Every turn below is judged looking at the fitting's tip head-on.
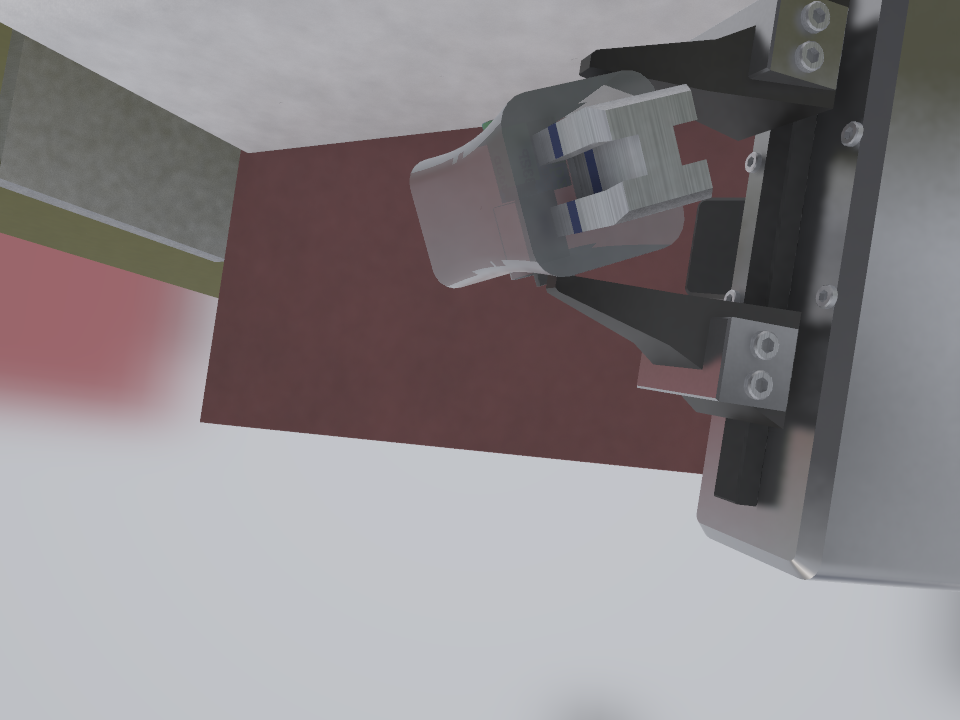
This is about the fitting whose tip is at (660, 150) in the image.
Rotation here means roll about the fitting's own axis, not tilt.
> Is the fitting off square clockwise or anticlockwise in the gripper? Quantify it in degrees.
anticlockwise, 25°
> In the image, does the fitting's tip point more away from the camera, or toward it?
toward
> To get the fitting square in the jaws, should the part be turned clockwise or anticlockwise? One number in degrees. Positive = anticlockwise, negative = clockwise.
-25
